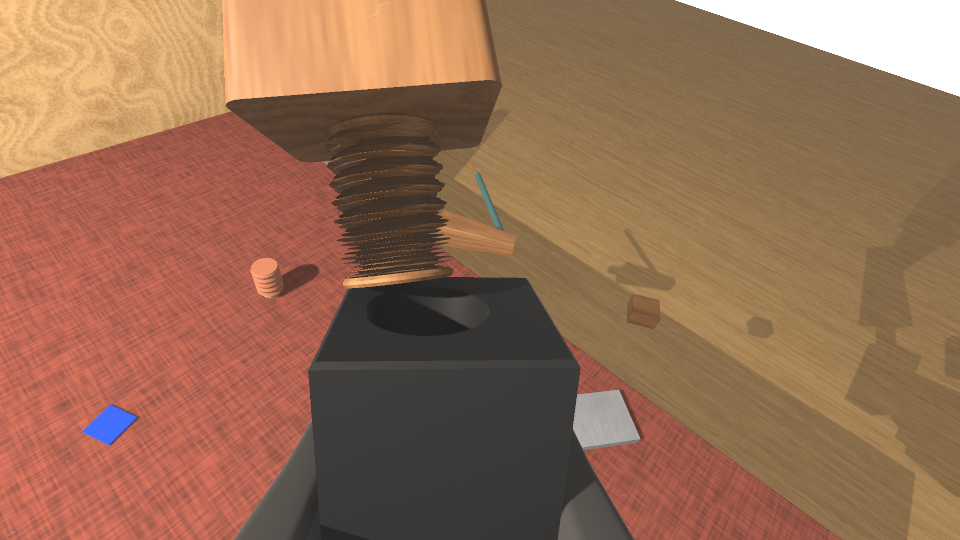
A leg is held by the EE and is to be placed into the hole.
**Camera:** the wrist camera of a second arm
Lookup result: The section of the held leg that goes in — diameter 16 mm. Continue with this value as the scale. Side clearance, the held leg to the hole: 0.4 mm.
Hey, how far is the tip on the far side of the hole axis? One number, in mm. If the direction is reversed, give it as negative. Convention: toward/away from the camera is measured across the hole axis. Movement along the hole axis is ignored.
4.1
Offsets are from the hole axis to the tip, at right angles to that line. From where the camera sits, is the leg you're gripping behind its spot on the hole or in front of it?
Behind
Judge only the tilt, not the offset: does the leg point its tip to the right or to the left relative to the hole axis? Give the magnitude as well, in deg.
right, 7 deg
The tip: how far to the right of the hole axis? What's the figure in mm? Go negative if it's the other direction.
-3.8
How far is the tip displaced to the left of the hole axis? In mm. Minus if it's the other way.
3.8
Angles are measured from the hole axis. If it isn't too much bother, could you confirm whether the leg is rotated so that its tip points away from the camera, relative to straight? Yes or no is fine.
No
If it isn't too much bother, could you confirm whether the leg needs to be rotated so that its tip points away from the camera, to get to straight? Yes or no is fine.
Yes
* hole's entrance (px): [427, 308]
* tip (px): [400, 281]
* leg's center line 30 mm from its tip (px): [374, 67]
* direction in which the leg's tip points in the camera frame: [0.11, 0.99, 0.03]
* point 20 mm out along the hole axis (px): [429, 157]
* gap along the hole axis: 2.4 mm
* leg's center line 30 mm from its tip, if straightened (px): [398, 47]
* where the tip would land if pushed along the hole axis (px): [400, 297]
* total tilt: 19 deg
